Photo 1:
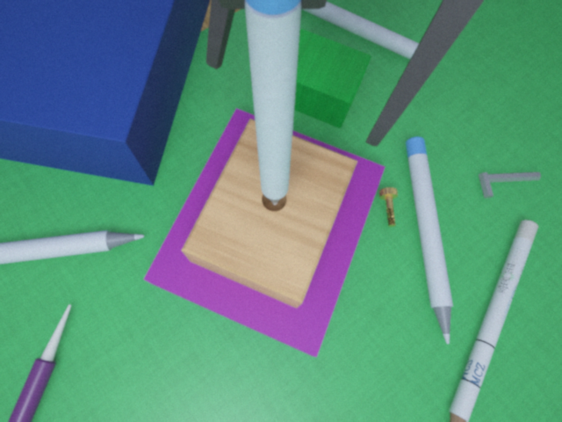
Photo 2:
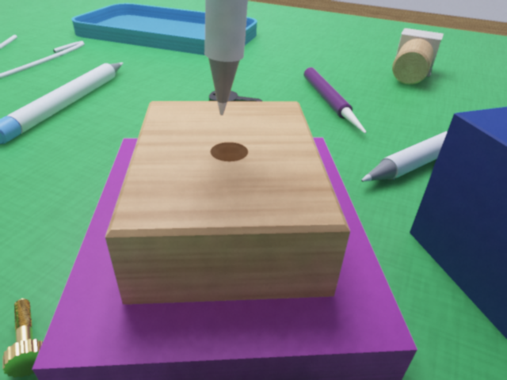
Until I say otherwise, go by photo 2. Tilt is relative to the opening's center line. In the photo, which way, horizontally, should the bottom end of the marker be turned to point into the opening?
Right

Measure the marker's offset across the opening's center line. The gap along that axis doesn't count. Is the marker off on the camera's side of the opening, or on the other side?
the other side

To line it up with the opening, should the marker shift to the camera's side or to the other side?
the camera's side

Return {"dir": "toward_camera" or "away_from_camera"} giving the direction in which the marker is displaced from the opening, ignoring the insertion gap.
{"dir": "away_from_camera"}

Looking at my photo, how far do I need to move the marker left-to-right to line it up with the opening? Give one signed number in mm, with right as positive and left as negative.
+2.7 mm

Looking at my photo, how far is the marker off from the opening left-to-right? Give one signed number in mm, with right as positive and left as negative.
-2.7 mm

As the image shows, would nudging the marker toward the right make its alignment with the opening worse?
No
